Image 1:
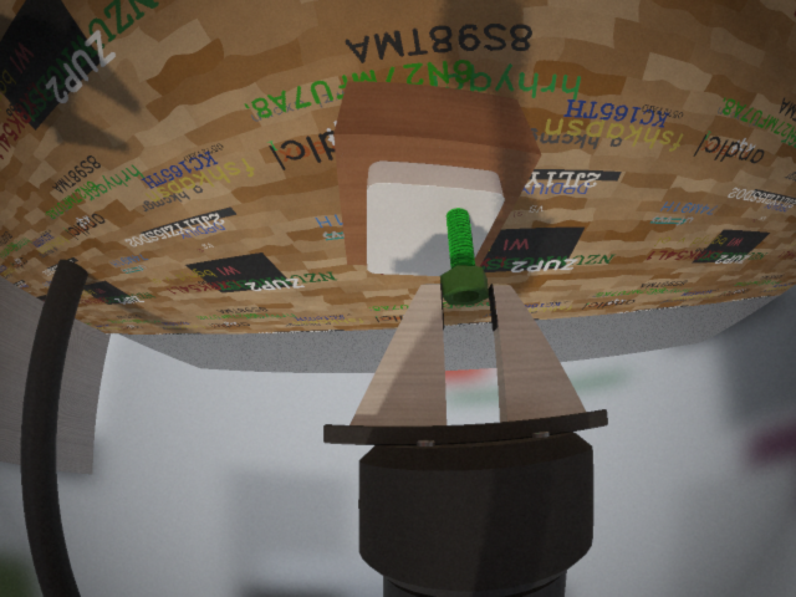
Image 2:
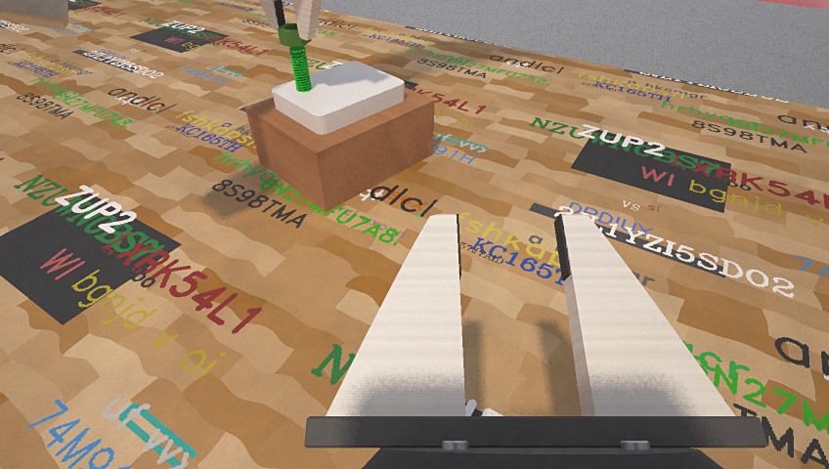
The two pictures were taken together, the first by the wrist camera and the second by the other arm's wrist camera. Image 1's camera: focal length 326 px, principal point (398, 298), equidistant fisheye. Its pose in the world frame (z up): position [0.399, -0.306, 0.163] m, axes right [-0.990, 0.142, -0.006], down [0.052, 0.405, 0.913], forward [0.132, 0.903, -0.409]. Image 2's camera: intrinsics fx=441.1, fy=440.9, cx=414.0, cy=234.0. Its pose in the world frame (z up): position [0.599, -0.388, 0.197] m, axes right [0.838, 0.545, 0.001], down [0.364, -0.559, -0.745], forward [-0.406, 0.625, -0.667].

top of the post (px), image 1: (463, 268)
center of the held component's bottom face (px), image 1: (463, 276)
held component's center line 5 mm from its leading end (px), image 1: (465, 288)
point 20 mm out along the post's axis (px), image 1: (467, 317)
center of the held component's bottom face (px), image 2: (296, 42)
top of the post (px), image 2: (297, 48)
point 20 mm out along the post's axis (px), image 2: (290, 12)
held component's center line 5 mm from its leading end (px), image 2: (294, 33)
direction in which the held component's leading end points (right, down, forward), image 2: [0.00, 0.75, 0.66]
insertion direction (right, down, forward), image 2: [0.00, 0.74, 0.67]
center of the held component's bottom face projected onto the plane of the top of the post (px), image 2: (297, 48)
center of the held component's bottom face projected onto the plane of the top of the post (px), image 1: (463, 268)
